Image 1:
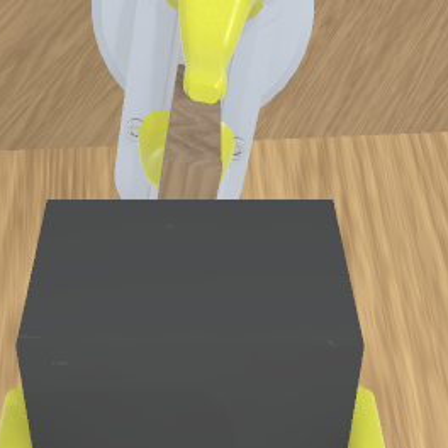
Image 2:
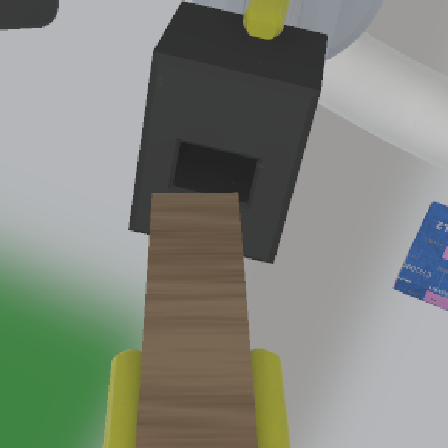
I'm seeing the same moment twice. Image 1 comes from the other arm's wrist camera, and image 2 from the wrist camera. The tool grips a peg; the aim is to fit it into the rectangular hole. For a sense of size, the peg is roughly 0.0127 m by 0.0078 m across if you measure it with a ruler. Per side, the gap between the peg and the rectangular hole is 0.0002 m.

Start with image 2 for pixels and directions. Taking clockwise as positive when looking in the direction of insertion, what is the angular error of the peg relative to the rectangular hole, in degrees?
-10°
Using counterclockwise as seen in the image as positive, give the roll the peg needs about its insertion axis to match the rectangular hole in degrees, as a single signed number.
-10
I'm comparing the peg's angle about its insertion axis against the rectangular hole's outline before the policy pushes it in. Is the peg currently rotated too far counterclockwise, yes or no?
Yes.
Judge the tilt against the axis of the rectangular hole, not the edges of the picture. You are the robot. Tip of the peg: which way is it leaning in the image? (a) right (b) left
b
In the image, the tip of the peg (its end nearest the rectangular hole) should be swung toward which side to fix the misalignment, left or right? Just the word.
right
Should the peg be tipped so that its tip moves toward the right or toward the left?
Its tip should move toward the right.
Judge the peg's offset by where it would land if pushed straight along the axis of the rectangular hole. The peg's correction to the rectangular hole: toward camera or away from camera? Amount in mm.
Away from camera, 1.8 mm.
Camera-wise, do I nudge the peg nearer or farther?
farther
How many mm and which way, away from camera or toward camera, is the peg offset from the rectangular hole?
1.8 mm toward the camera.
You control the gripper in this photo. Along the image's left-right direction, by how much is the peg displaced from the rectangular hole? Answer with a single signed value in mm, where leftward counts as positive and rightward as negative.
+0.9 mm
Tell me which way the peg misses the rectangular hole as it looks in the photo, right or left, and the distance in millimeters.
Left, 0.9 millimeters
